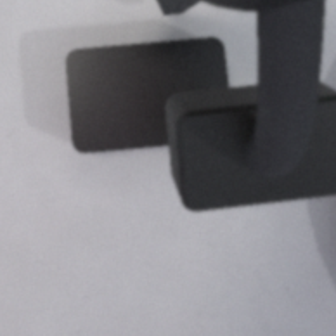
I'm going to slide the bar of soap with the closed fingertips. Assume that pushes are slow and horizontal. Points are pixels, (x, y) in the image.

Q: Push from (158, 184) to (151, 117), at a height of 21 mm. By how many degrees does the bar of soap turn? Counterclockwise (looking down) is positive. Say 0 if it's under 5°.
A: 0
